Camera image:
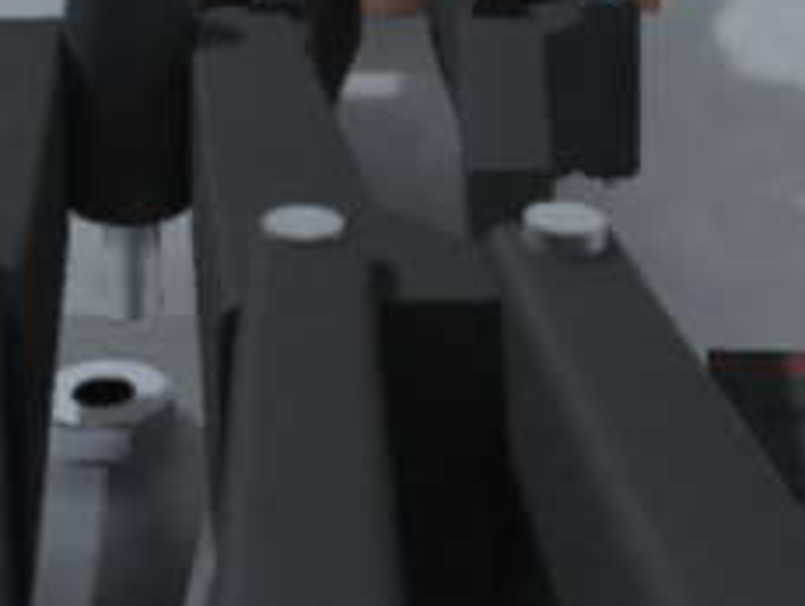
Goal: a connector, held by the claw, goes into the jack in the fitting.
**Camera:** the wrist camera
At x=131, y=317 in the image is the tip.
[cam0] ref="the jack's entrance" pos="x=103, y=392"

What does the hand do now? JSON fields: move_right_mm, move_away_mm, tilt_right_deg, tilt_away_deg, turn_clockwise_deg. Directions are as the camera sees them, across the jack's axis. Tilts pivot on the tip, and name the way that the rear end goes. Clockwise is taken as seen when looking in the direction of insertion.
{"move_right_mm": -2.9, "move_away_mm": -1.8, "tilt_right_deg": -2, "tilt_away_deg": 0, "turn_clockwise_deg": 0}
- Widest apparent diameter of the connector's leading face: 43 px
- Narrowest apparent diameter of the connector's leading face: 19 px
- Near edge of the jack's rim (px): x=104, y=409
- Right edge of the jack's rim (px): x=136, y=389
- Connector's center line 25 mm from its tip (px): x=127, y=50
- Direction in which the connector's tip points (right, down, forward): [0.01, 0.98, 0.21]
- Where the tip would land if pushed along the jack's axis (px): x=135, y=380
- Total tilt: 2°
